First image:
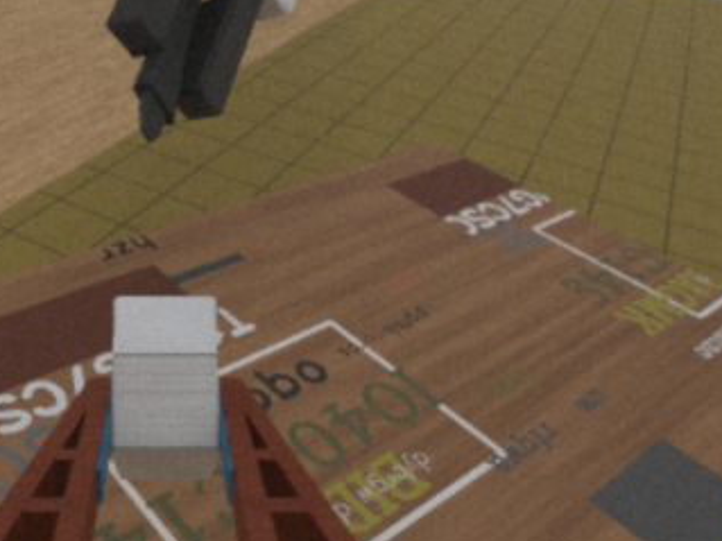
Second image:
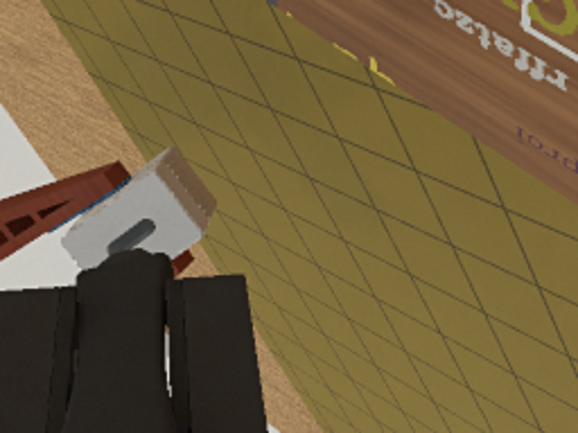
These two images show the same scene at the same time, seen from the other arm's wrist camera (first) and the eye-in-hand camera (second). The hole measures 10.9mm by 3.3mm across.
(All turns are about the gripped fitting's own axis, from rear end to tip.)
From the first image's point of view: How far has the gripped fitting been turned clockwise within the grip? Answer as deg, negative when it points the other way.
+10
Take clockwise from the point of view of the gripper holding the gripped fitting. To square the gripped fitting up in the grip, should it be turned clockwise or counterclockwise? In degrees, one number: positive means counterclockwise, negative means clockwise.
-10
